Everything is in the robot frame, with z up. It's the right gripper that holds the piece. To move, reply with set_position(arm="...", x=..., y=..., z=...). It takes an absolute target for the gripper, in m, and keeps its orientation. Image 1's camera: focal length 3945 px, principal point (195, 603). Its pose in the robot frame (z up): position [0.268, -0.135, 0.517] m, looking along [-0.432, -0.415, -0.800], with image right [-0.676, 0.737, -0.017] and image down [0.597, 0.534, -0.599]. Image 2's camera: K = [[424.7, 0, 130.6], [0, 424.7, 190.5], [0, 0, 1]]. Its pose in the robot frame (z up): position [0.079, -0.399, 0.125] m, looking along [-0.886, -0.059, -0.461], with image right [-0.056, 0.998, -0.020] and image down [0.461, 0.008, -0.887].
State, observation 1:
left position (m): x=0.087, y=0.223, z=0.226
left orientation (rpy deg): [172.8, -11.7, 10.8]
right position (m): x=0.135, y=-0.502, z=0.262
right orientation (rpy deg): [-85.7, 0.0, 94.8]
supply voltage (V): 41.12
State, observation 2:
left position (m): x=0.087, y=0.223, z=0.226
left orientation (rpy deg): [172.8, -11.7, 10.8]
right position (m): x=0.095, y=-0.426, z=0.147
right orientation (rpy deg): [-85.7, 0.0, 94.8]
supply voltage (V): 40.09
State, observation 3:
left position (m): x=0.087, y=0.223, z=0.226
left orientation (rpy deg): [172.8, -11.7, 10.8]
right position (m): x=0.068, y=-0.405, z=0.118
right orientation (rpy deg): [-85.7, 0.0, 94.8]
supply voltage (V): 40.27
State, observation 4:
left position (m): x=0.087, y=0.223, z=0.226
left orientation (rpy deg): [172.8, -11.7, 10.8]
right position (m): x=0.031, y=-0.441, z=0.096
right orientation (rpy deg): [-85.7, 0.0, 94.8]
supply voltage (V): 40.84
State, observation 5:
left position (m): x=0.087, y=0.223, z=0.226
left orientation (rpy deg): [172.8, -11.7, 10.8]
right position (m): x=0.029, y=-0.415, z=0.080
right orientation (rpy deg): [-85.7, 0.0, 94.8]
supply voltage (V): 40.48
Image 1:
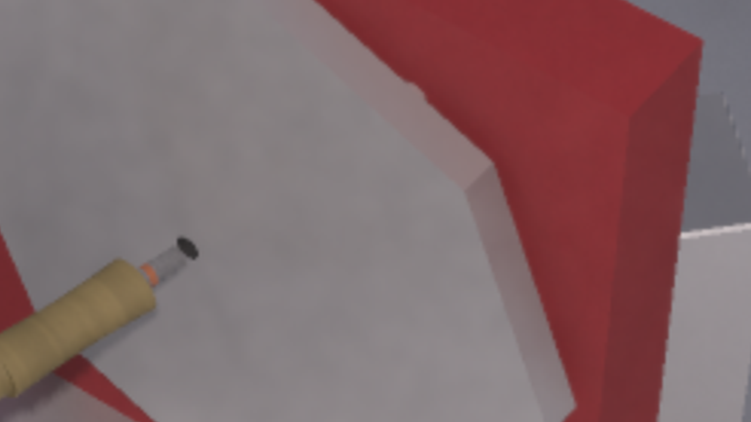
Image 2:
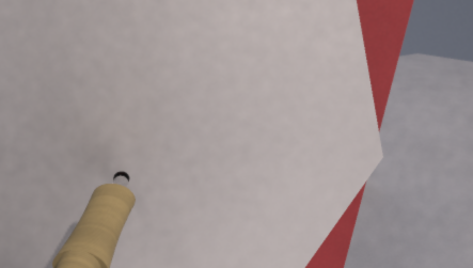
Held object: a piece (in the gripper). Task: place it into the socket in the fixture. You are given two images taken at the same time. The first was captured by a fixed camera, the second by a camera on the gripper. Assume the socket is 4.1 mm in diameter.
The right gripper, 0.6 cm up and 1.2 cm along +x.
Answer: set_position(arm="right", x=0.041, y=-0.415, z=0.086)
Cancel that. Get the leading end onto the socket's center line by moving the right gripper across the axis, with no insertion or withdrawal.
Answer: set_position(arm="right", x=0.029, y=-0.415, z=0.080)
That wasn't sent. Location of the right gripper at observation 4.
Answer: x=0.031, y=-0.441, z=0.096
